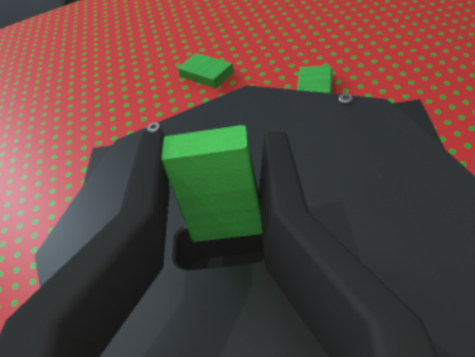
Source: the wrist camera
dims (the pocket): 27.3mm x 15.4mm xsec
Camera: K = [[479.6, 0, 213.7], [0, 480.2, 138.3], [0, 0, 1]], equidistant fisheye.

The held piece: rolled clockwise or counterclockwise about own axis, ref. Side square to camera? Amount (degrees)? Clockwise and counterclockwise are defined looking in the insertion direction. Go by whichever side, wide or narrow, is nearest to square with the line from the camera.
11.5° clockwise
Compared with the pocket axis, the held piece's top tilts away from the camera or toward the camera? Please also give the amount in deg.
0.0°
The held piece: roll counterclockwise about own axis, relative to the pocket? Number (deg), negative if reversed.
0.0
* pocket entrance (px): x=221, y=242
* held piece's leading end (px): x=227, y=226
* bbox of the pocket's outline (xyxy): [173, 215, 271, 270]
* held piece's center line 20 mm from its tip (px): x=213, y=176
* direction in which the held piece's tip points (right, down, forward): [0.19, 0.73, 0.65]
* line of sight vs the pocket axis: 36.9°
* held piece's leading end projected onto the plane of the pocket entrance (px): x=231, y=241
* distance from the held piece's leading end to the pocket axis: 2.8 mm
